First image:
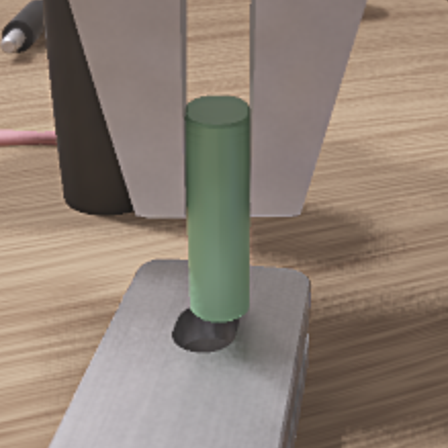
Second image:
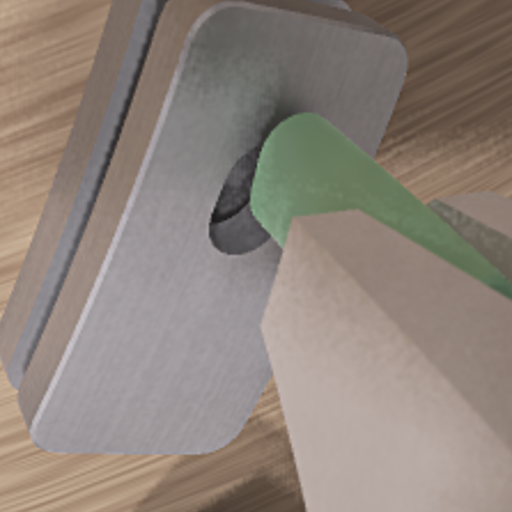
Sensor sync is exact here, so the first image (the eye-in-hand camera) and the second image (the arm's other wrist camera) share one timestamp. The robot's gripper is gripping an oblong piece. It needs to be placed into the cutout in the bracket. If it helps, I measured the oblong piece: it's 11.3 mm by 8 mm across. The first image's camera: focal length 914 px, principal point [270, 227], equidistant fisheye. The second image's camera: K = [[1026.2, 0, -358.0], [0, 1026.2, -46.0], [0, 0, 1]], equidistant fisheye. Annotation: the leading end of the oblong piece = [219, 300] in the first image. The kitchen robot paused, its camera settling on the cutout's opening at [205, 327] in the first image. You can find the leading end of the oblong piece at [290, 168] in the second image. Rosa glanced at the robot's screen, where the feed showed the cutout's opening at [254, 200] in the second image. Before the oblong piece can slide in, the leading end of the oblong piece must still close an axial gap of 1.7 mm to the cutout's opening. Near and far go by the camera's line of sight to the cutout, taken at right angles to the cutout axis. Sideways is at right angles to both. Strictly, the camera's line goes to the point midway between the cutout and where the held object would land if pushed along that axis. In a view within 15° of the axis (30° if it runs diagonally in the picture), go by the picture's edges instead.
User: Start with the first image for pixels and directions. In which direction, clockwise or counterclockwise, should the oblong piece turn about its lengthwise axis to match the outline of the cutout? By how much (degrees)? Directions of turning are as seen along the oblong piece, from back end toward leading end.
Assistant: Clockwise, 10°

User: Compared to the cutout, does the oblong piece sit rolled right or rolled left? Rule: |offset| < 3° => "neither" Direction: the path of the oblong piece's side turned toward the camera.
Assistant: Right
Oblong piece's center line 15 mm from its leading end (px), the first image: [218, 202]
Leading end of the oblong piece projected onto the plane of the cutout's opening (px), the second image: [281, 160]
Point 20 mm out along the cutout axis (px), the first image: [203, 192]
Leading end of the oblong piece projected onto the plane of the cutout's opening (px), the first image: [219, 311]
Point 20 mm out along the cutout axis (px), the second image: [365, 325]

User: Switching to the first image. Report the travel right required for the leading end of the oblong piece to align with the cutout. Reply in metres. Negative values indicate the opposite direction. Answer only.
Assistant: -0.0019
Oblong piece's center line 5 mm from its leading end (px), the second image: [317, 195]

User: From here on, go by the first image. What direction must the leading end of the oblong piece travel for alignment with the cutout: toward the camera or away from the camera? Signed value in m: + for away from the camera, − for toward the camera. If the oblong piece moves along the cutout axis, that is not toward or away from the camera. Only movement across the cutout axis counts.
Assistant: -0.0039

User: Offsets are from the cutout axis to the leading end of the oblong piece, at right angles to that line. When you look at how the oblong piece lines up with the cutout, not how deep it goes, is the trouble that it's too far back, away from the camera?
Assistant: Yes
